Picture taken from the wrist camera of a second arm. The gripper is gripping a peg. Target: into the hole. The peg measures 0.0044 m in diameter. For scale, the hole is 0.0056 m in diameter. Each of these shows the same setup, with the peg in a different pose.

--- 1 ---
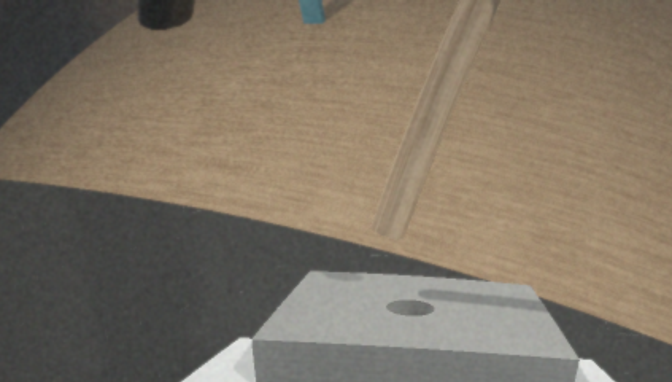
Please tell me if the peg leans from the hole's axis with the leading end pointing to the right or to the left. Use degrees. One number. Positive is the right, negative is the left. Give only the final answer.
-16
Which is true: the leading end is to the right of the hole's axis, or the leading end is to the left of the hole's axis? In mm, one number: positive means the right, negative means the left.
-3.2

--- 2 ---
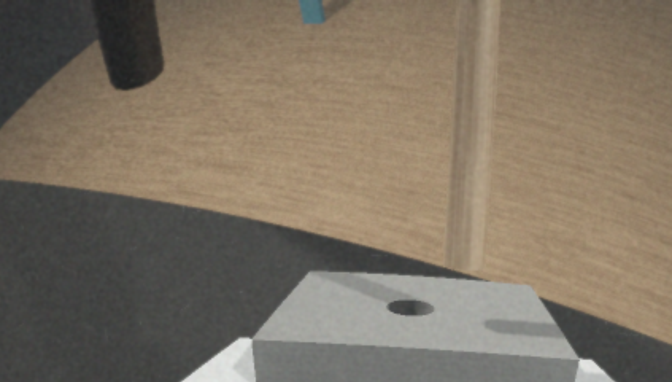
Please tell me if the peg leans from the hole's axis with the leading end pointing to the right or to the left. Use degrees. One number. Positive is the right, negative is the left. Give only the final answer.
2
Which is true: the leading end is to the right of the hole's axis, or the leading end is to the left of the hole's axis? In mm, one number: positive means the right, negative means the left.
5.5

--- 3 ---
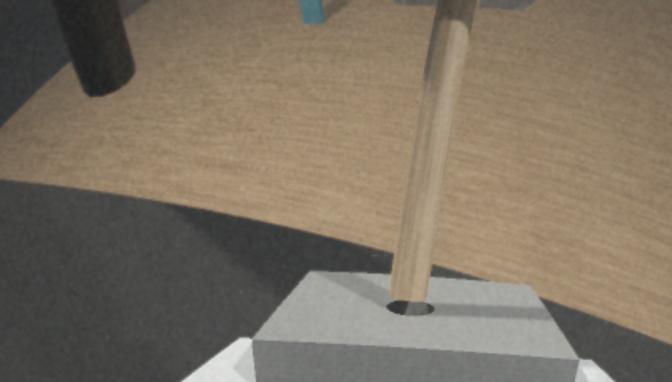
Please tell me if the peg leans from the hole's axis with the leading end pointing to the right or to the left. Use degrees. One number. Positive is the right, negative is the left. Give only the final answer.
-5
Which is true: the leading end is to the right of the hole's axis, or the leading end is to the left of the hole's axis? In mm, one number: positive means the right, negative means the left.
-0.4

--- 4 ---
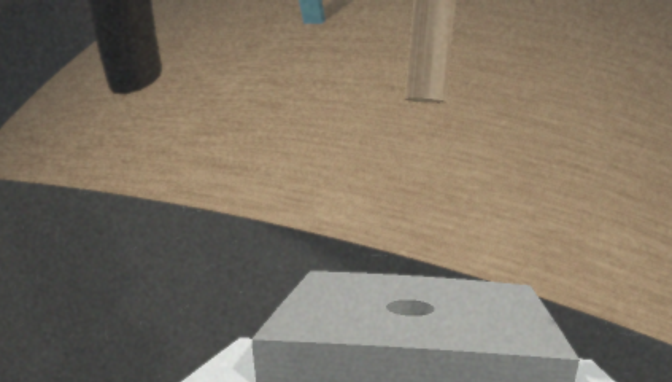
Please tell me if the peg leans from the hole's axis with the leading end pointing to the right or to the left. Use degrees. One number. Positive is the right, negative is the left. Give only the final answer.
0
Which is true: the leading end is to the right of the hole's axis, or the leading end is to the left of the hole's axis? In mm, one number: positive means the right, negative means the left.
0.0

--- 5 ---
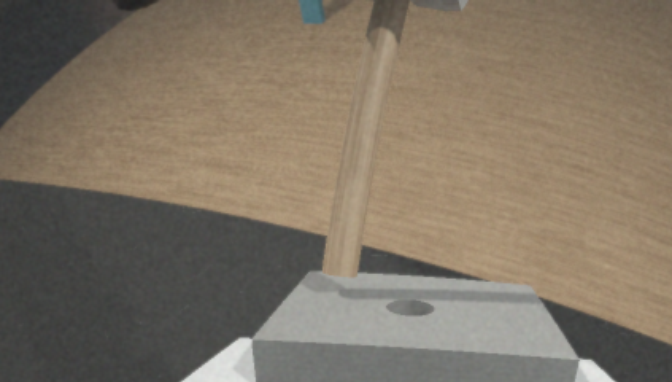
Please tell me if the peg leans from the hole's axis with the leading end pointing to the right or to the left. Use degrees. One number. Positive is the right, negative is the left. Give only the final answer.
-7
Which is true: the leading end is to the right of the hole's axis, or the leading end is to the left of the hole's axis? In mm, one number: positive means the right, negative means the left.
-8.6

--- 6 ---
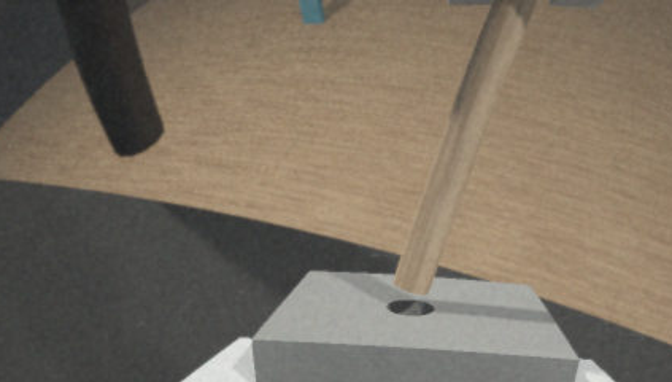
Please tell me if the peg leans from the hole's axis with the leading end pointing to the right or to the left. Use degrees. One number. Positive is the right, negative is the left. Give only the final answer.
-14
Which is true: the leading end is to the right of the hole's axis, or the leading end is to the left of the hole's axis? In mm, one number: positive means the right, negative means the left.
-0.1

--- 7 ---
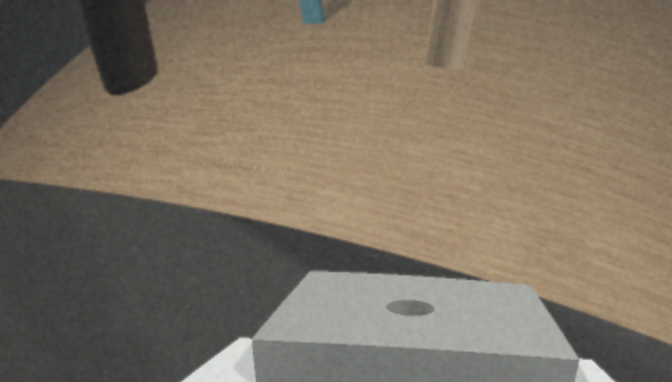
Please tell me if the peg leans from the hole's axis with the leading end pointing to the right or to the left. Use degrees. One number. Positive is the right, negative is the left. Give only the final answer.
-4
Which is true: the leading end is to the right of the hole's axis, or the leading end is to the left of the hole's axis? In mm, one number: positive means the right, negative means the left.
1.7

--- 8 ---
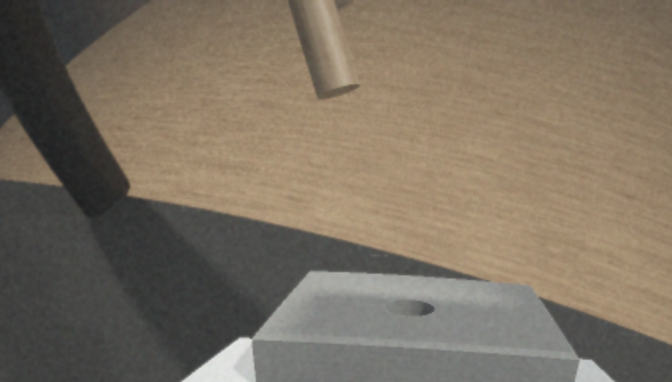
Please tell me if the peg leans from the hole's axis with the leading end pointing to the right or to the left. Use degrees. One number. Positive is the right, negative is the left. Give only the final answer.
20
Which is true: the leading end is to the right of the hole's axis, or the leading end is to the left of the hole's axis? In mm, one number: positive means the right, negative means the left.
-8.8
